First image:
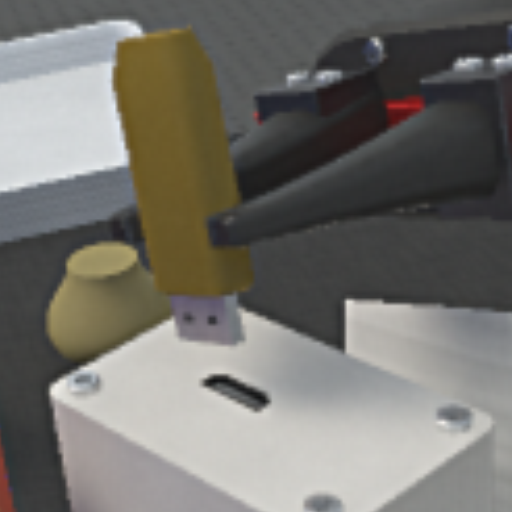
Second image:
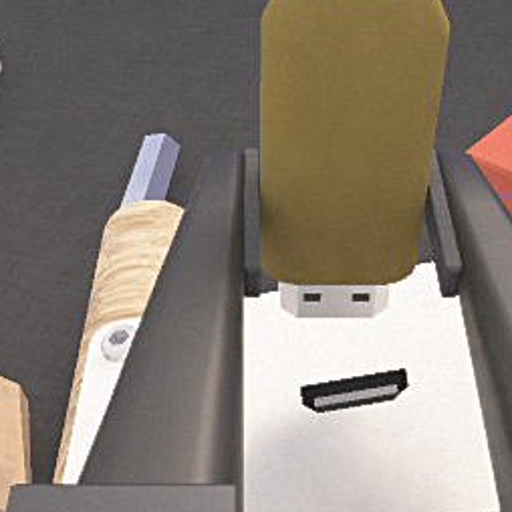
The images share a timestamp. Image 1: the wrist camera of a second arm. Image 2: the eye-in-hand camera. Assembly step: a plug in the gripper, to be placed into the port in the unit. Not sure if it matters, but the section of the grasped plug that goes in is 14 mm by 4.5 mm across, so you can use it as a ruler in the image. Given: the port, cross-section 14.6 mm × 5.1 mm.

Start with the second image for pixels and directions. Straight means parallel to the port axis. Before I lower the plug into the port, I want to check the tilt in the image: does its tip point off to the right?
No

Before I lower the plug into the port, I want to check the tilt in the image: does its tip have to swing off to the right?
Yes

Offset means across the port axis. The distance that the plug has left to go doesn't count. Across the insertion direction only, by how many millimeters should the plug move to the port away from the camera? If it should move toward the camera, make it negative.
-3.6 mm

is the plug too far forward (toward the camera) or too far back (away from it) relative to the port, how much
too far back, 3.6 mm

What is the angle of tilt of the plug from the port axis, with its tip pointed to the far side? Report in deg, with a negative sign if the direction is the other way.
8

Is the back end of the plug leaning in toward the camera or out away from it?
toward

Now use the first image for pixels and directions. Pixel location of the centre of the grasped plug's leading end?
[215, 339]

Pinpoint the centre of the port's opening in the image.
[237, 391]

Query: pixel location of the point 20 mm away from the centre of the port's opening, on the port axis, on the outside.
[227, 289]

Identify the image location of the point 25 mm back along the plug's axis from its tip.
[185, 193]

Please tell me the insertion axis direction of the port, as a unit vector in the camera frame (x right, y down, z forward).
[0.12, 0.84, 0.54]

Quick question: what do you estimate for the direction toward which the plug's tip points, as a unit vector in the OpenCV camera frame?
[0.21, 0.93, 0.29]

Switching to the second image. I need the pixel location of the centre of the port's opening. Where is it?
[354, 391]

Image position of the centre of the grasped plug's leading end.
[333, 306]

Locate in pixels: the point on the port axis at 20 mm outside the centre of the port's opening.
[321, 281]

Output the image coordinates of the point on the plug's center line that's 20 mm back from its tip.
[341, 193]

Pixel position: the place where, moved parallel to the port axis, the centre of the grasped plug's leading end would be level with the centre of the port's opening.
[352, 370]

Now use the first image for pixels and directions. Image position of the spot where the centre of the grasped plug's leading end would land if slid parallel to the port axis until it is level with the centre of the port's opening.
[222, 400]

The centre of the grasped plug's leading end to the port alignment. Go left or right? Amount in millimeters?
2.8 mm right

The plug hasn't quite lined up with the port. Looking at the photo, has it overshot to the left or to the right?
It has overshot to the left.
